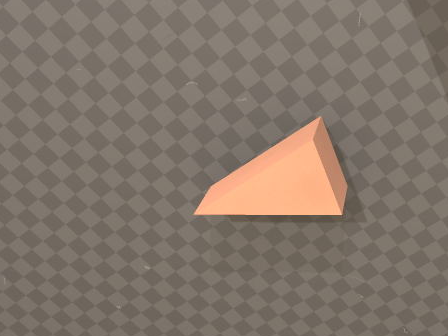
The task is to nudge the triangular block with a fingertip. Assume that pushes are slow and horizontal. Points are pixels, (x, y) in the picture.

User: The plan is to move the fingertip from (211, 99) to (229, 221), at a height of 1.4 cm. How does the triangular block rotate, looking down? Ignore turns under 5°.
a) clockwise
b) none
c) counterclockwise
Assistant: c
